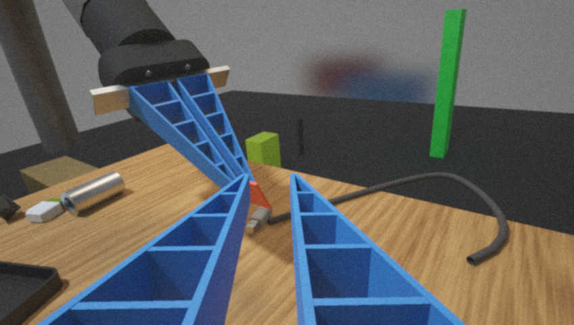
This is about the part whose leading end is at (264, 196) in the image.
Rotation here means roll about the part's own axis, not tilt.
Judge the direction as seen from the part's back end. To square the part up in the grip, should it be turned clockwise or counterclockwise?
counterclockwise

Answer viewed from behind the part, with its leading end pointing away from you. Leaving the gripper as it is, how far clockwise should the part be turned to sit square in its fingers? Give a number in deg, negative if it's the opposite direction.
-20

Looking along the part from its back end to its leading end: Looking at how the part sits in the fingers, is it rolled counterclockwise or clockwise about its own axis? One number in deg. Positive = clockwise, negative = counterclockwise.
20
